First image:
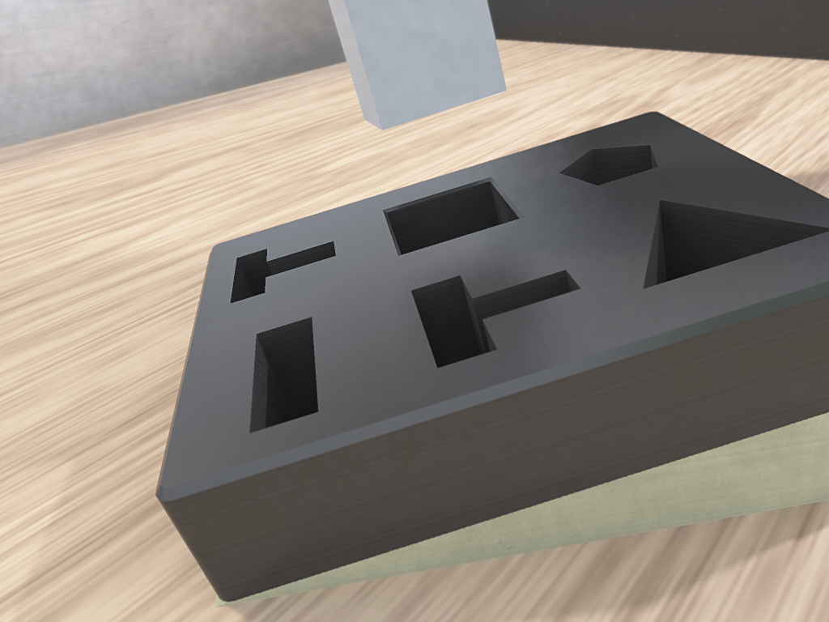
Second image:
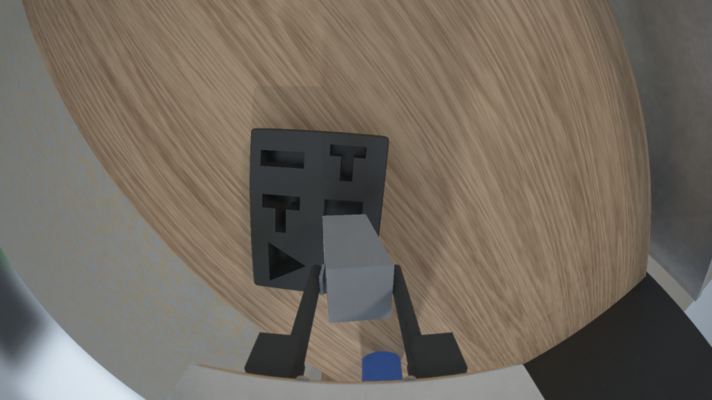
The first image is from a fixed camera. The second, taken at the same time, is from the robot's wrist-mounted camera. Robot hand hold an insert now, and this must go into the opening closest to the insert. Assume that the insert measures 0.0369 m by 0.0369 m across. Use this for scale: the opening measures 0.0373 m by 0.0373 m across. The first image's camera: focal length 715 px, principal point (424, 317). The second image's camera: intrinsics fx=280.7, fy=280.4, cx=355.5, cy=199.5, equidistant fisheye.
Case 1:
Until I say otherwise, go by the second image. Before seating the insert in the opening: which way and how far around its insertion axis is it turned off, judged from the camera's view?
counterclockwise 5°
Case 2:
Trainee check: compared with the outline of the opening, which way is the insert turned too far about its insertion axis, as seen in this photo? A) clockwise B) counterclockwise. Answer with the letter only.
B
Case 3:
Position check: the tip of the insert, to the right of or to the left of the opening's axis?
right
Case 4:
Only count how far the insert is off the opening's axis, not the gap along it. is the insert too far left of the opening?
no
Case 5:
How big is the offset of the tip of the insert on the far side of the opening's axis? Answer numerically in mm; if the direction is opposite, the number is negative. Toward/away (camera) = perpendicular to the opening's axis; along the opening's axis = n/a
2.9
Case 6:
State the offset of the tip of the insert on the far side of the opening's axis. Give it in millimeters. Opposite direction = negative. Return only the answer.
2.9
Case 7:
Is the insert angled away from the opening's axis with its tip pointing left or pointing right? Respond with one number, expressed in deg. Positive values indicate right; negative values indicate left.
-8
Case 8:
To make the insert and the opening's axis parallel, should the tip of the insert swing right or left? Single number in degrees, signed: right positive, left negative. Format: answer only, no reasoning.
8
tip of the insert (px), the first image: (430, 106)
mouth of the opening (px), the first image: (448, 213)
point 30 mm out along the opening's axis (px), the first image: (425, 123)
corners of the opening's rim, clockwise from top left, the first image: (385, 210), (489, 178), (520, 217), (401, 253)
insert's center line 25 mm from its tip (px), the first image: (407, 19)
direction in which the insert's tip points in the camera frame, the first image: [0.27, 0.88, 0.39]
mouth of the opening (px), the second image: (342, 219)
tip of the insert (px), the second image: (344, 235)
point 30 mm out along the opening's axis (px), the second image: (341, 230)
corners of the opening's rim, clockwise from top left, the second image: (324, 199), (363, 202), (360, 238), (322, 235)
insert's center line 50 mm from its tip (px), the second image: (351, 261)
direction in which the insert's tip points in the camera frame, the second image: [-0.13, -0.25, 0.96]
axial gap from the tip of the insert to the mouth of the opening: 33.6 mm
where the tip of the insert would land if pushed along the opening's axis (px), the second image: (345, 222)
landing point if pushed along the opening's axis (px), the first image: (455, 207)
